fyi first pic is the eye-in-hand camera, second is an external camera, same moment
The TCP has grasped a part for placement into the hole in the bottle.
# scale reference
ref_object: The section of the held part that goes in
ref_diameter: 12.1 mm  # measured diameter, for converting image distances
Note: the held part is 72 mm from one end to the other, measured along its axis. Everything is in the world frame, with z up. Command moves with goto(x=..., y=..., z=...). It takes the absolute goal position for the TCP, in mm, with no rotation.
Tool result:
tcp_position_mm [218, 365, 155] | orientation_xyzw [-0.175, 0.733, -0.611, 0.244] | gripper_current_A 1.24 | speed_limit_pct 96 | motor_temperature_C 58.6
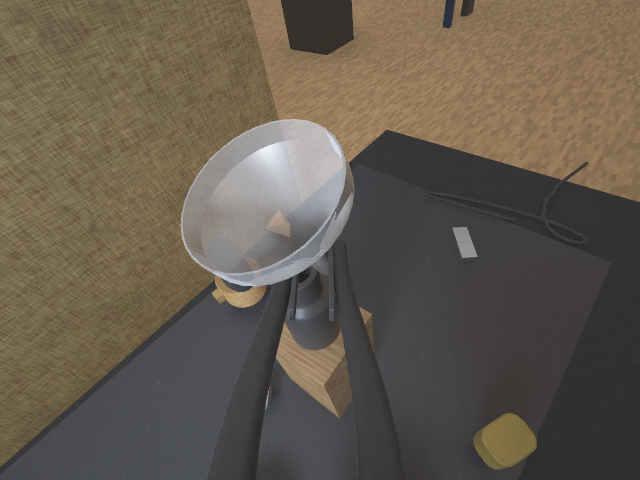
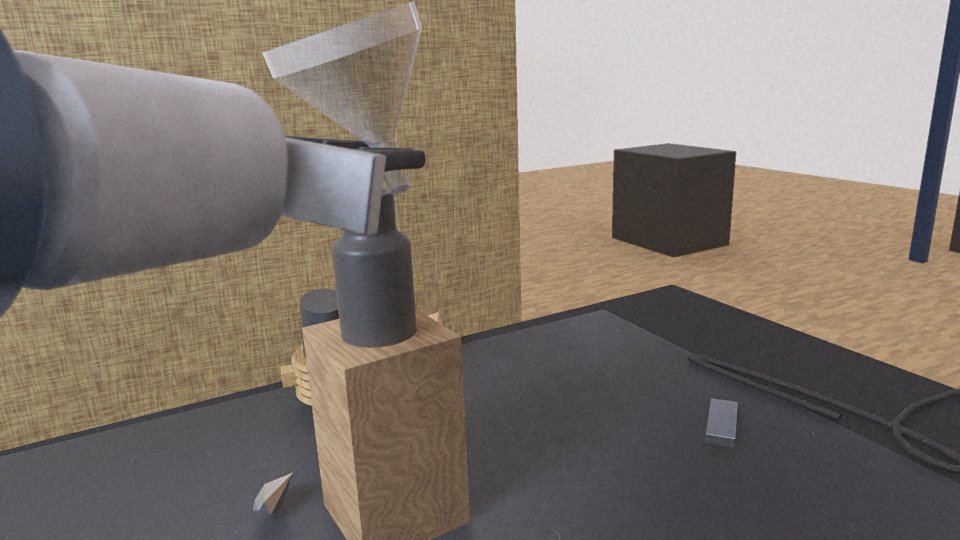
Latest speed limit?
96%
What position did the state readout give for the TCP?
[218, 365, 155]
